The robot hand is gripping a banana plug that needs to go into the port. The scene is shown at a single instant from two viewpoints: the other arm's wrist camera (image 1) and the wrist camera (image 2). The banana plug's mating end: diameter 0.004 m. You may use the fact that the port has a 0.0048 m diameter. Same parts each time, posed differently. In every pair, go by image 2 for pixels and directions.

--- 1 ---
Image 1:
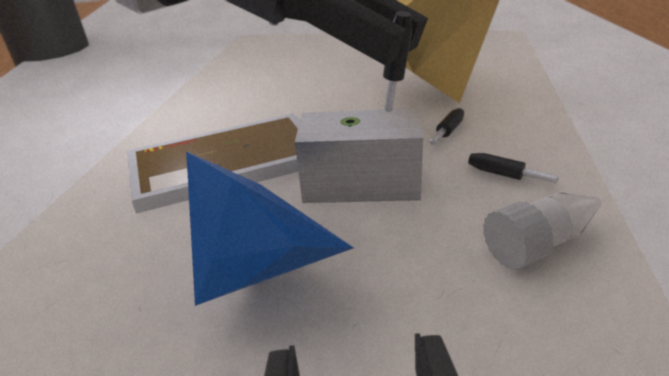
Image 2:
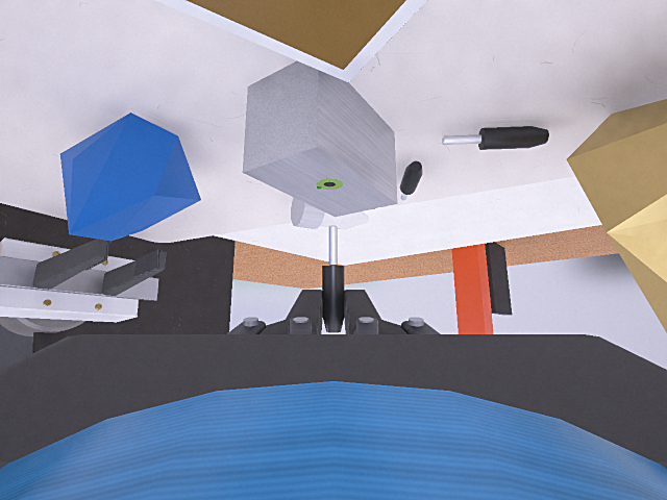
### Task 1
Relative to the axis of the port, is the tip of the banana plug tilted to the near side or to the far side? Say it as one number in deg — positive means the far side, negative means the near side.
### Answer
-9

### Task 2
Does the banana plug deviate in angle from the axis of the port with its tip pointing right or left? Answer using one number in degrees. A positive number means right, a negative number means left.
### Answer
0
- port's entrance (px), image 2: (329, 184)
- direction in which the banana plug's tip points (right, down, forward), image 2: [-0.01, -1.00, 0.07]

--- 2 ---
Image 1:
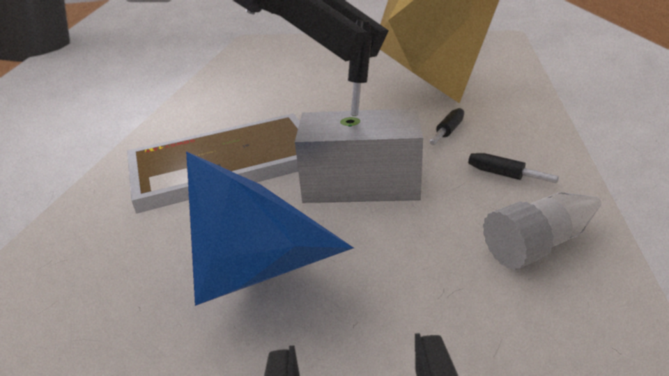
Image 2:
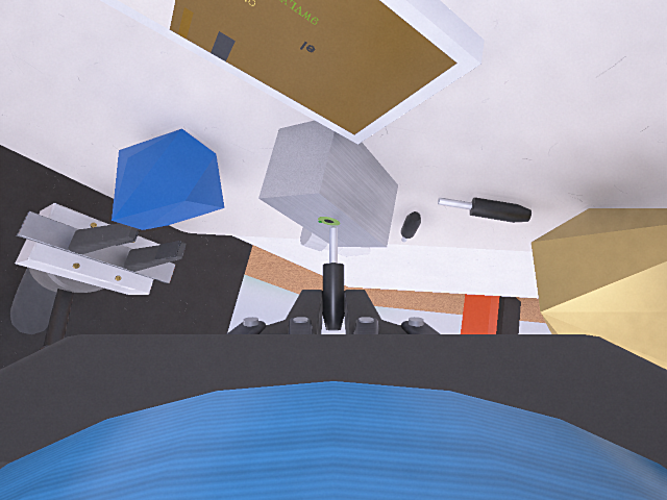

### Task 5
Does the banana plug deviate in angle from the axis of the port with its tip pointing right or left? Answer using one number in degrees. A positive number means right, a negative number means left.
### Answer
-12
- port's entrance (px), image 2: (328, 221)
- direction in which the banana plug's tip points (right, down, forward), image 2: [0.00, -0.97, 0.26]

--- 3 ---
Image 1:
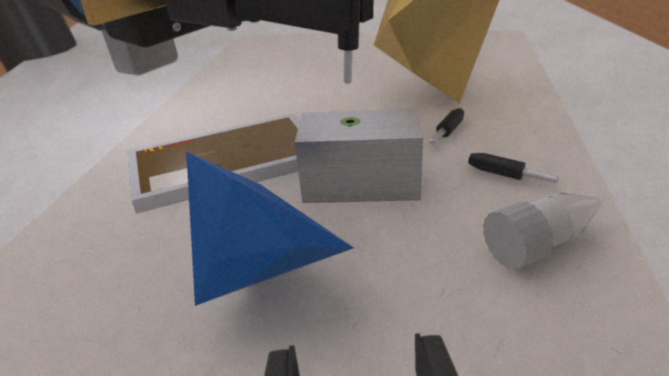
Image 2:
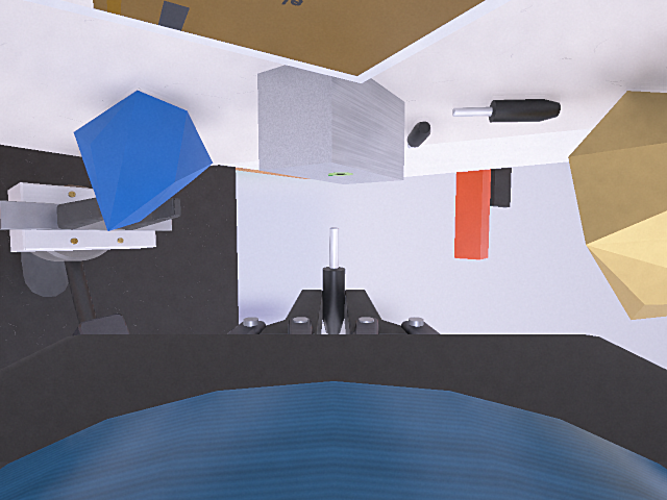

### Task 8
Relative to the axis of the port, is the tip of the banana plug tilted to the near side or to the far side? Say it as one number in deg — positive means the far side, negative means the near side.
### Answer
-5

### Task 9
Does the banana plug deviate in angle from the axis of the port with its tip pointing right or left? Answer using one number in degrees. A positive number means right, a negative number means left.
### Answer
1
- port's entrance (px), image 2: (340, 174)
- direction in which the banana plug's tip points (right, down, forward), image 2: [0.01, -0.99, -0.16]
